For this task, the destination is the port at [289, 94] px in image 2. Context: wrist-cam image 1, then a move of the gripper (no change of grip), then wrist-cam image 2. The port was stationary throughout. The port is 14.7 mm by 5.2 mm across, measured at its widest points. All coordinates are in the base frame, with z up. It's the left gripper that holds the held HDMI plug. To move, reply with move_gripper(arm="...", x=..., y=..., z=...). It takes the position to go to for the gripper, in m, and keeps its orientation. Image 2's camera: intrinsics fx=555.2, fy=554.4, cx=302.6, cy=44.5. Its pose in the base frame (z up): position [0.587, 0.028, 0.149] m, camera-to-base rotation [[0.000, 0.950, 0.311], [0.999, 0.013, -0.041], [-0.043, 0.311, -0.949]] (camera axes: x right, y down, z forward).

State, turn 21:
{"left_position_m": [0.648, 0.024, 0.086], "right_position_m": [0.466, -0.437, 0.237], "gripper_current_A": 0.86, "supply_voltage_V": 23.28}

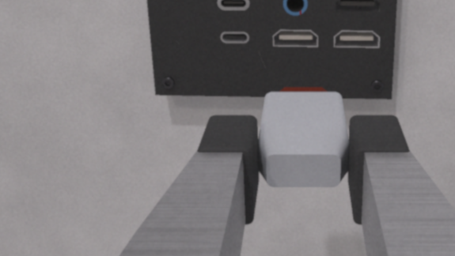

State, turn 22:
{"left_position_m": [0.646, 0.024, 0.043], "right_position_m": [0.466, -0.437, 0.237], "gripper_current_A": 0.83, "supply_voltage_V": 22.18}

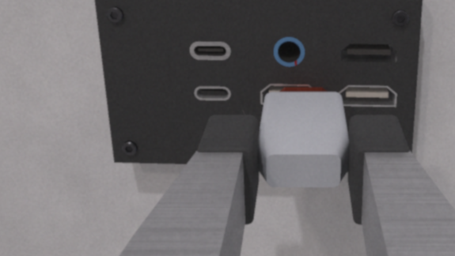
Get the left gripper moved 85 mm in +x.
move_gripper(arm="left", x=0.731, y=0.024, z=0.043)

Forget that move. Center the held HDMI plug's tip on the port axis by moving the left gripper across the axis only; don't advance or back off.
move_gripper(arm="left", x=0.646, y=0.020, z=0.043)

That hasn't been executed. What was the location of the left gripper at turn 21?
[0.648, 0.024, 0.086]
